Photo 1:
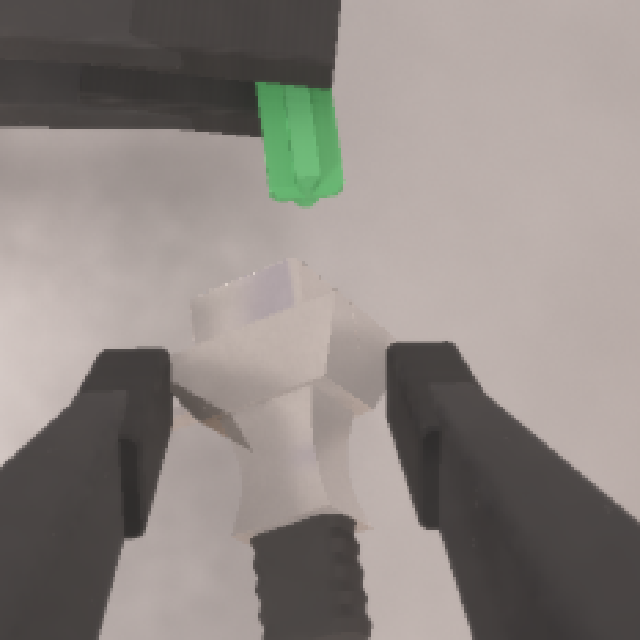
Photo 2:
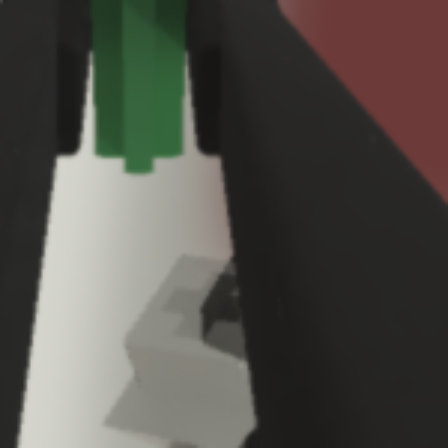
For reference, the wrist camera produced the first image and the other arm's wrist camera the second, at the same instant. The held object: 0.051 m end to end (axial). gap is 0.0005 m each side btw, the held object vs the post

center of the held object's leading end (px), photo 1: (272, 302)
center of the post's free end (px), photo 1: (307, 198)
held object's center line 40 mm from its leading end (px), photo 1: (307, 563)
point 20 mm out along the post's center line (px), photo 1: (323, 321)
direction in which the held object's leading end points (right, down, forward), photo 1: [-0.14, -0.88, 0.46]
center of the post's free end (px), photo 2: (138, 156)
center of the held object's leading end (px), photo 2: (208, 305)
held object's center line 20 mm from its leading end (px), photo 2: (242, 412)
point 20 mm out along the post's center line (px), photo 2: (138, 276)
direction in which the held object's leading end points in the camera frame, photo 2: [-0.24, -0.86, -0.45]
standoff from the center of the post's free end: 19 mm
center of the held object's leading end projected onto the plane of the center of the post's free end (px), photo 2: (211, 190)
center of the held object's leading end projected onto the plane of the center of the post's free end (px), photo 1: (257, 182)
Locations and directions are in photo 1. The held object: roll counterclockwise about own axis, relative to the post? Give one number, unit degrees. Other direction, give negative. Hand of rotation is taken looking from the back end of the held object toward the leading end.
+29
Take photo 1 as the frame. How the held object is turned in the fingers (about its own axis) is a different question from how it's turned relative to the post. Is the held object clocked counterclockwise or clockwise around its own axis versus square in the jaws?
counterclockwise
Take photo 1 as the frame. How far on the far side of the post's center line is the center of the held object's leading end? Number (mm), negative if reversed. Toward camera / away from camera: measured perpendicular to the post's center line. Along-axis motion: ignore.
-10
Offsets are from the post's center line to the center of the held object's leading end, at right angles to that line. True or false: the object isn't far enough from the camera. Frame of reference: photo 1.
True
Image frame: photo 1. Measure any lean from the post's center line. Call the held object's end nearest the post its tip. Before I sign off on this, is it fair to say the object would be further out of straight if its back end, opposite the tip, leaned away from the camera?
No
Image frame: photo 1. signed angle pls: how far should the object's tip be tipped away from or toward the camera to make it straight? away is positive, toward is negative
-15°
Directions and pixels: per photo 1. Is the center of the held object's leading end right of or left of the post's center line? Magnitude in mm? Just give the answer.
left, 7 mm
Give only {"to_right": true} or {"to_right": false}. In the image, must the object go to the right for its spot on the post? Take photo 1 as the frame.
{"to_right": true}
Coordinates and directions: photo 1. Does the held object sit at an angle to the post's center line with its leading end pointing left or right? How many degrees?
left, 1°
